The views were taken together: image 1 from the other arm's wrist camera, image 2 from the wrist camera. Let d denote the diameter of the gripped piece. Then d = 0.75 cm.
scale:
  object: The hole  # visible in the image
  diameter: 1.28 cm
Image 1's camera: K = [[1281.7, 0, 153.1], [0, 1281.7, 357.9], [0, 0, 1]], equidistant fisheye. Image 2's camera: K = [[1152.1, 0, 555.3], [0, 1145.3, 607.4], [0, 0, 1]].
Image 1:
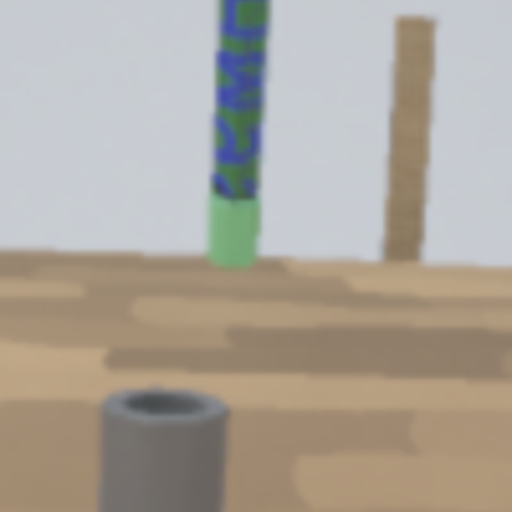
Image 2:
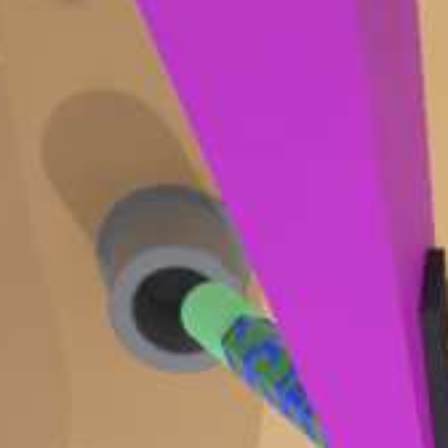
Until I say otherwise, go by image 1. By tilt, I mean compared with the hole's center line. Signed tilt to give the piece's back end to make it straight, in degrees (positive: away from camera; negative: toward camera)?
+21.9°

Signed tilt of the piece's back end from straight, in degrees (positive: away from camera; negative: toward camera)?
-21.9°

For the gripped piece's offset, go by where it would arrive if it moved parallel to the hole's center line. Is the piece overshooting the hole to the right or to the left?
right

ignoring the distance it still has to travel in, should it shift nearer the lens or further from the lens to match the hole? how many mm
further from the lens, 2.5 mm

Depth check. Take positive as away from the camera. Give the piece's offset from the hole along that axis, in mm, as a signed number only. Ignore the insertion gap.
-2.5

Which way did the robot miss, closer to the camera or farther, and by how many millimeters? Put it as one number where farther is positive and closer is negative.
-2.5 mm
